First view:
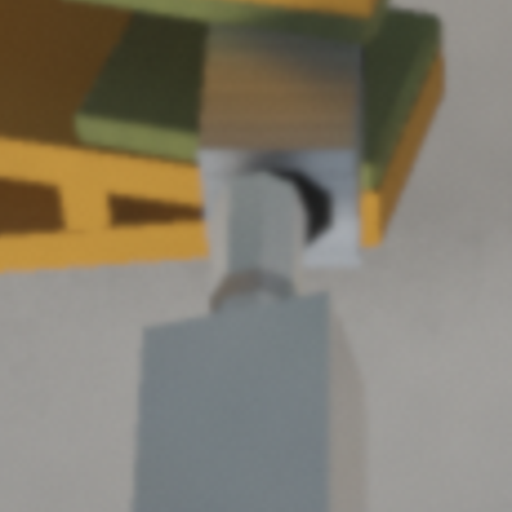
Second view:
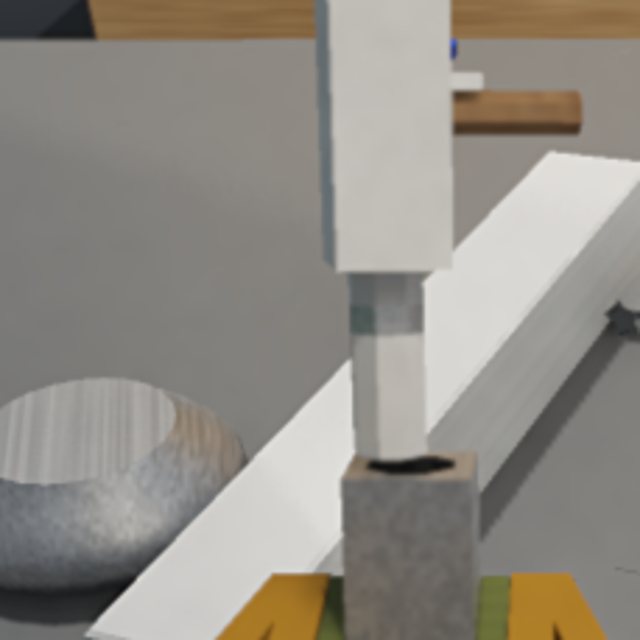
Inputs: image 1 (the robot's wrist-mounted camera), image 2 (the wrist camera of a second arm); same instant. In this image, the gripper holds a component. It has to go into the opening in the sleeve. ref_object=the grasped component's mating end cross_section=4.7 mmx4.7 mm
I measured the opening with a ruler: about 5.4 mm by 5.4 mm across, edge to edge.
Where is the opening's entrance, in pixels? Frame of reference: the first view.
(280, 209)

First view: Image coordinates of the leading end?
(258, 204)

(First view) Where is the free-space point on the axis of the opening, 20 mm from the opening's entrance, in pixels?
(266, 458)

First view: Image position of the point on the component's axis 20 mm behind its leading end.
(254, 456)

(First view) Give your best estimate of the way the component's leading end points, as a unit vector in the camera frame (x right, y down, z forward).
[-0.07, -0.77, 0.64]

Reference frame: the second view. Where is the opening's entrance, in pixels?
(411, 464)

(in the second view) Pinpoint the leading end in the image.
(390, 453)

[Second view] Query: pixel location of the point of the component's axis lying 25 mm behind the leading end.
(381, 66)

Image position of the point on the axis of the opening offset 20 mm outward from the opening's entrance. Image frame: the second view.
(403, 163)

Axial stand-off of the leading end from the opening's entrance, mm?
1.1 mm

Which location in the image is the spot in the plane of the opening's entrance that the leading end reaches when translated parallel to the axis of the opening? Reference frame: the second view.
(390, 468)

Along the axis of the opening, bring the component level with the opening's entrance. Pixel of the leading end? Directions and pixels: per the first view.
(259, 192)

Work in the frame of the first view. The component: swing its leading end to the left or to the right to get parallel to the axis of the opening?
Right

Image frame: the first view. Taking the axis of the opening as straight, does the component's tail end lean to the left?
No

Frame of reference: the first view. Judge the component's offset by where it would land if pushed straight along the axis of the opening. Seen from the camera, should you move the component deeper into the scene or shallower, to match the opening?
Deeper

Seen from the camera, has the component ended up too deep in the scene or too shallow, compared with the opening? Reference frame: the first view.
Too shallow
